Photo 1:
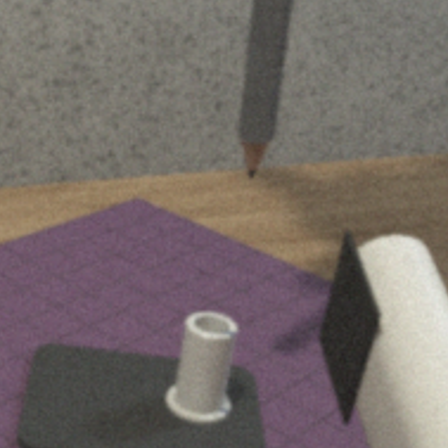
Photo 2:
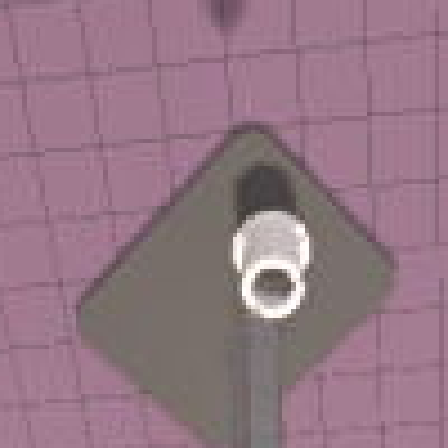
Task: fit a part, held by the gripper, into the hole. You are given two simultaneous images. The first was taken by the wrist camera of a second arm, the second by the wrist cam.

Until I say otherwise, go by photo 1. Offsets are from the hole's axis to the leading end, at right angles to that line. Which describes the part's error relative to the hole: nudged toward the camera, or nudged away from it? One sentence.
It's nudged away from the camera.
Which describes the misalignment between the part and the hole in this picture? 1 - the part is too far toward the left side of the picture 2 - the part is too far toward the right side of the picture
2
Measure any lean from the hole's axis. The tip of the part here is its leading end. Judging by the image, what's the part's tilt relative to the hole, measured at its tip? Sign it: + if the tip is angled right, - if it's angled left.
3°
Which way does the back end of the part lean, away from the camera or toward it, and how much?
Toward the camera, 5 degrees.
